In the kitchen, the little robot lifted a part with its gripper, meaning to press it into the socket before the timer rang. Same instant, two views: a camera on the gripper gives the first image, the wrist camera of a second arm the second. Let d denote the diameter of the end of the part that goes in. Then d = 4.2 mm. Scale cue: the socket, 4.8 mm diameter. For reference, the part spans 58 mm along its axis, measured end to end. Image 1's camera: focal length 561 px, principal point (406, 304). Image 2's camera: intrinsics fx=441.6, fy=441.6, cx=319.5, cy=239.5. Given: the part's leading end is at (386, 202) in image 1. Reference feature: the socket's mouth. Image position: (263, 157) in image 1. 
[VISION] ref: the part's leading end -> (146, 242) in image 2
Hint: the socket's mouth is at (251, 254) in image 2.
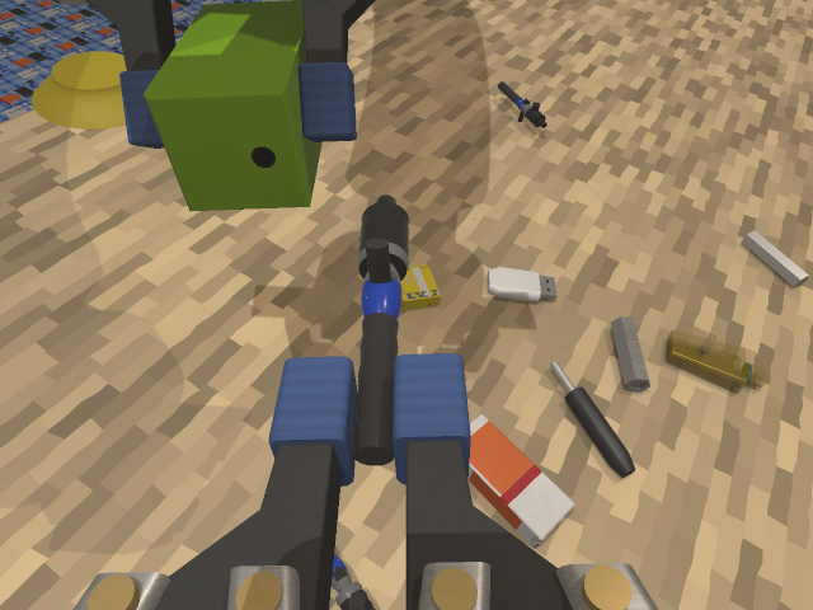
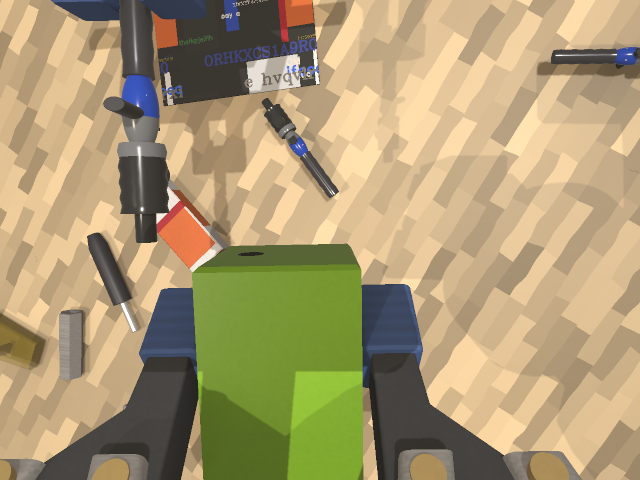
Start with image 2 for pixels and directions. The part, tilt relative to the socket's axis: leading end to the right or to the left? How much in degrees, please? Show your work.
Leading end at (146, 242)
30 mm back along its center line: (139, 95)
If it were straight, that would be at (136, 95)
The difference has a component of 2.7 px to the right
At about 5.28 px/mm, that's 2.7 / 5.28 = 0.5 mm
Its back end leans asin(0.5 / 30) = 1° that way, so its leading end points to the left
Answer: Left, 1 degree
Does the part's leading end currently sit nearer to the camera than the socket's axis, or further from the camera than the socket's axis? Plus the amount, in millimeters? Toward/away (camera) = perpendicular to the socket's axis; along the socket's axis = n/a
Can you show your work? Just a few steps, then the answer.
Image 2: leading end at (146, 242), socket at (251, 254)
Image 1: leading end at (386, 202), socket at (263, 157)
Let g be the gap along the axis, d the offset away from image 2's camera, and s the offset to the right in image 2
s ≈ -19.7 mm
In image 2 it looks 3.4 mm out along the axis: 0.99 g + 0.15 d + 0.02 s = 3.4
In image 1 it looks 26.2 mm across the axis (right is positive): 0.69 d - 0.73 s = 26.2
Solving: g = 1.2 mm, d = 17.1 mm
Answer: Further, 17.1 mm
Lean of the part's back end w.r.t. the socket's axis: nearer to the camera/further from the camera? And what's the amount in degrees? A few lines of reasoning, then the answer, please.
If it were straight, the part would be seen about 84° from end-on
It's seen about 85° from end-on
Its back end leans 85 - 84 = 1° further from the camera, so its leading end points nearer to the camera
Answer: Further, 1 degree
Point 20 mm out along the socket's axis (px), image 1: (243, 219)
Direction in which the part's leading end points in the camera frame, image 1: [0.01, -0.74, 0.67]
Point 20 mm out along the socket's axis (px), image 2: (246, 144)
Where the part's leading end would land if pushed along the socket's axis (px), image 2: (147, 248)
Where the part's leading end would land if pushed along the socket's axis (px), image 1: (386, 199)
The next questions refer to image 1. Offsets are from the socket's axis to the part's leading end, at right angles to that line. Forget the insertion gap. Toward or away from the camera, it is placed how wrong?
Too far away from the camera
